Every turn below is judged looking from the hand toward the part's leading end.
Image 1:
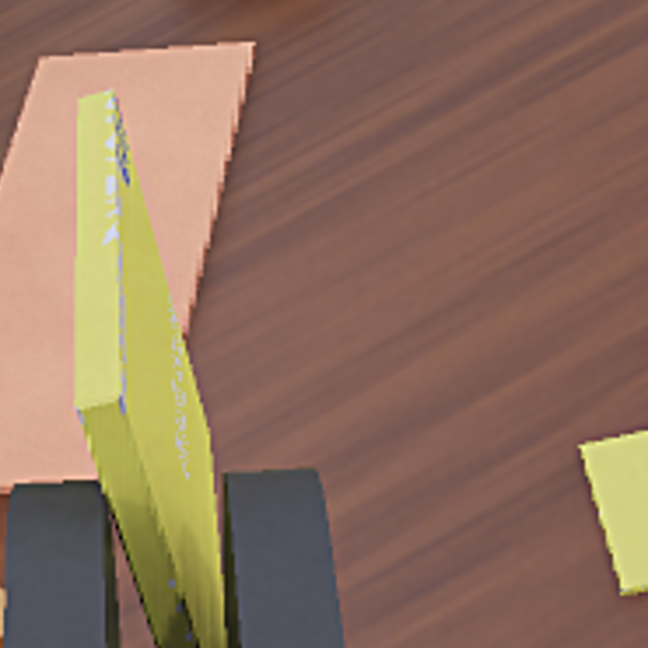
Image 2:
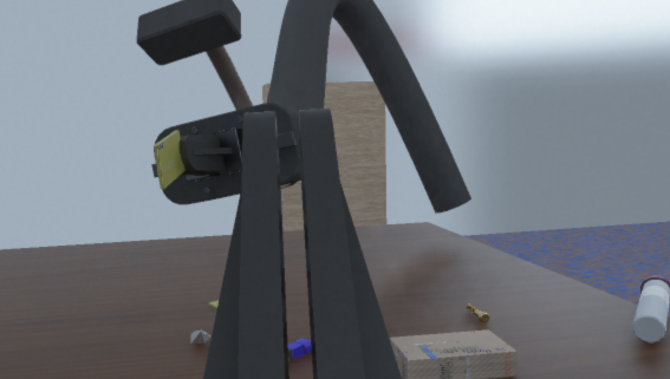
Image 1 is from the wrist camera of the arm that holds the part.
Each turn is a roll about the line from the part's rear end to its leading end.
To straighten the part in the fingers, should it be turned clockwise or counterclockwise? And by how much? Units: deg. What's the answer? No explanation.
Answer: clockwise, 12°
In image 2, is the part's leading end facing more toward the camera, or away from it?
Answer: toward
